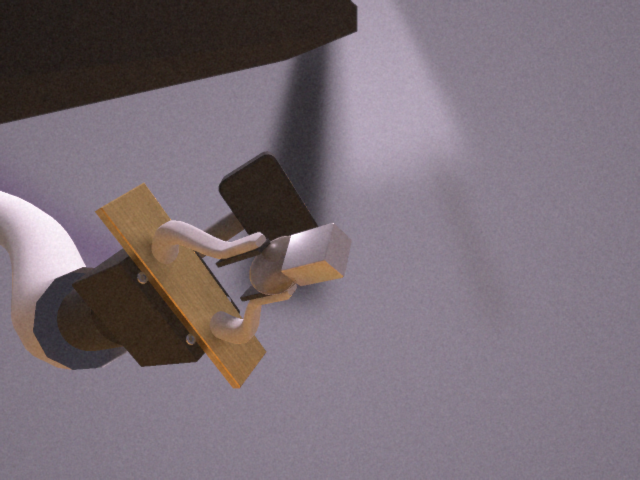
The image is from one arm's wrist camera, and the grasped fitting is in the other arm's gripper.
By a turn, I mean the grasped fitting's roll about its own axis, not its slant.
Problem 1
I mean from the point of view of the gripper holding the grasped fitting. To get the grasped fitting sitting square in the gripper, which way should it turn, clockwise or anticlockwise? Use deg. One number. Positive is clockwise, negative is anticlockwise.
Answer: -24

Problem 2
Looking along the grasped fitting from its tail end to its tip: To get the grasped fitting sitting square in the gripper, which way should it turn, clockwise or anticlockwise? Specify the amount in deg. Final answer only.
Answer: 24 degrees anticlockwise

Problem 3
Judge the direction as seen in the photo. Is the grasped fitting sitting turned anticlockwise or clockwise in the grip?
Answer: Anticlockwise

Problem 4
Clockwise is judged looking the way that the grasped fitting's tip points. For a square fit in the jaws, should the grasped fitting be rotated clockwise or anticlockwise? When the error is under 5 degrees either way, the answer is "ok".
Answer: Anticlockwise

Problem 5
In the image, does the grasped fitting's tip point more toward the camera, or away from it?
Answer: Toward
